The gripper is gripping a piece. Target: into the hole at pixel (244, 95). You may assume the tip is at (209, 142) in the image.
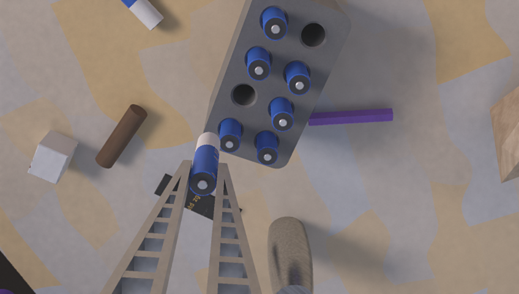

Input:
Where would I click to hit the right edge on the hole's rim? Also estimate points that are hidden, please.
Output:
(255, 97)
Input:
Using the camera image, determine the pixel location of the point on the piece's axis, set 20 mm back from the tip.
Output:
(206, 159)
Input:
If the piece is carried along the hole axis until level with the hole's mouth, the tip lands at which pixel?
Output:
(212, 120)
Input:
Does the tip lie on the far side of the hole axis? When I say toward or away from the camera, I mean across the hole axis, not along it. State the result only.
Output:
yes
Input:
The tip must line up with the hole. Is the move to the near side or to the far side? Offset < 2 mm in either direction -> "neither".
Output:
near side
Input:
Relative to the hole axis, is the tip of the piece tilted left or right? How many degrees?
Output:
1° left
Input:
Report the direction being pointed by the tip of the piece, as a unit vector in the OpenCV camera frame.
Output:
[-0.04, -0.36, 0.93]
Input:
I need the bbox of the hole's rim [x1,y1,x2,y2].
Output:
[232, 84, 255, 106]
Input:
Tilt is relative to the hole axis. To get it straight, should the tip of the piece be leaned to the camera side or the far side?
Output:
Lean it 6° to the camera side.
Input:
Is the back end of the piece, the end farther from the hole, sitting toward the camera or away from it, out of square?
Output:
Toward the camera
